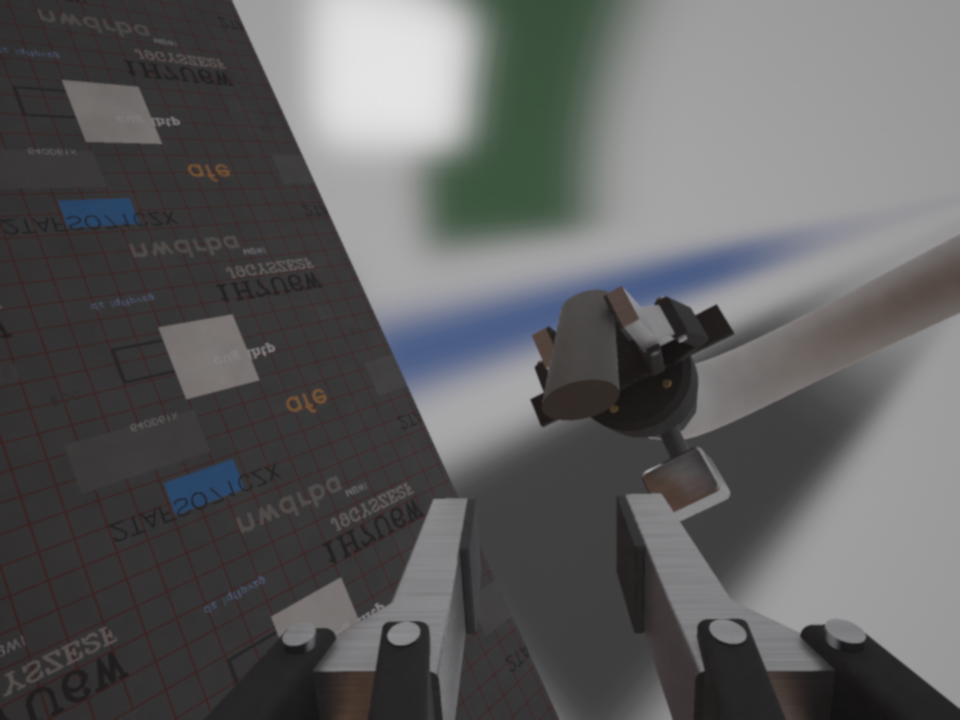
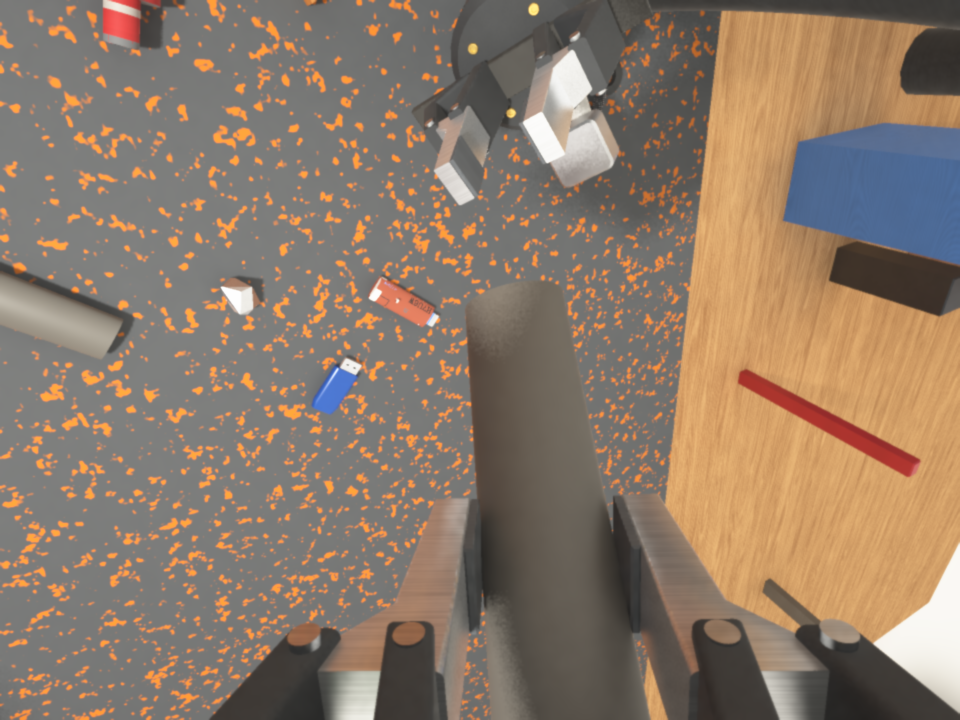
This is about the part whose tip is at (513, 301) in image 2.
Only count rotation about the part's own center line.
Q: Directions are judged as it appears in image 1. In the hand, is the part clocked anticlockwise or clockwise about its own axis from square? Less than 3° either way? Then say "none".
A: clockwise
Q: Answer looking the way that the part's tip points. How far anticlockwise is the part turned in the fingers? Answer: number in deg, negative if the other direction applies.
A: +11
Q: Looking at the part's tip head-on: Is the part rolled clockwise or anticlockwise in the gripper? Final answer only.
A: clockwise
